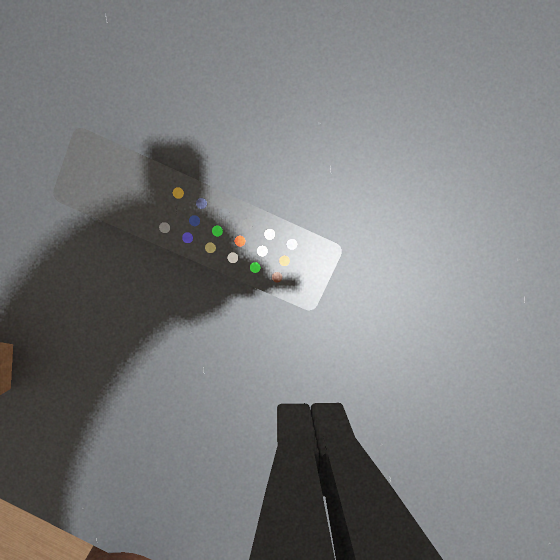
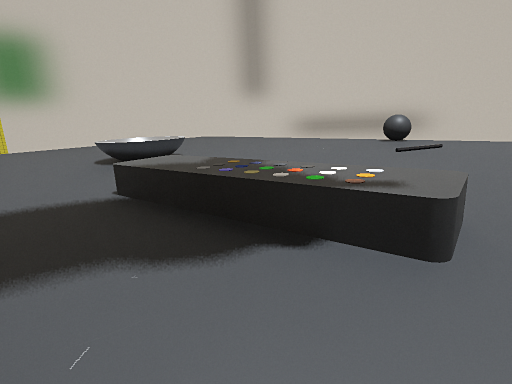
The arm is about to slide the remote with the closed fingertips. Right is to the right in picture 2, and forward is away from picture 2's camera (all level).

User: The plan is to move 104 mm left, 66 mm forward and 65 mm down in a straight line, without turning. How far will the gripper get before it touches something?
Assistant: All the way
